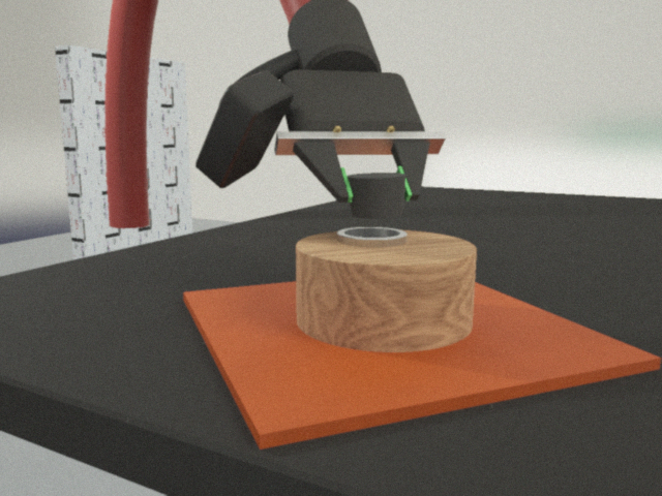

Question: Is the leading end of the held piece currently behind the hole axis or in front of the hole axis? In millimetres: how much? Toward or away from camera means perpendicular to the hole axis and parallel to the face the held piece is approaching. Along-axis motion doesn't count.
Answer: Hard to tell from this view: probably between 8 mm in front and 7 mm behind. A closer look or another angle would help.
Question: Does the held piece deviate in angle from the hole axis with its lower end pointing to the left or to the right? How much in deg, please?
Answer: 2° right
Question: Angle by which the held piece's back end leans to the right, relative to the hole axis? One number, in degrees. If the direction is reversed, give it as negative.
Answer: -2
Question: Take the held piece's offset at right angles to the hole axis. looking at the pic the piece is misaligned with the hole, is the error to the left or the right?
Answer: to the right
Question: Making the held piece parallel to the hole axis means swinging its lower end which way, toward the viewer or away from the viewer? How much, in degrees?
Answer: 1° toward
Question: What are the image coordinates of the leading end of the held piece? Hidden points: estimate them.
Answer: (376, 214)
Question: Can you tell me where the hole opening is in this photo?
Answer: (372, 232)
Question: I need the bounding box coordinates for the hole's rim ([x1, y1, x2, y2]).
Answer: [343, 228, 400, 237]
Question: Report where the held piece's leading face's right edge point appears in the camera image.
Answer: (402, 214)
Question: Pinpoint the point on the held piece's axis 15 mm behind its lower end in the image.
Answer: (376, 188)
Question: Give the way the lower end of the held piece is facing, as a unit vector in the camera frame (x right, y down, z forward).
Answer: [0.03, 0.98, 0.21]
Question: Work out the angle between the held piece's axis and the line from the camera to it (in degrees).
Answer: 81
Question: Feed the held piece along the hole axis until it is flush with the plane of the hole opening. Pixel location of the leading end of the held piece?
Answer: (376, 231)
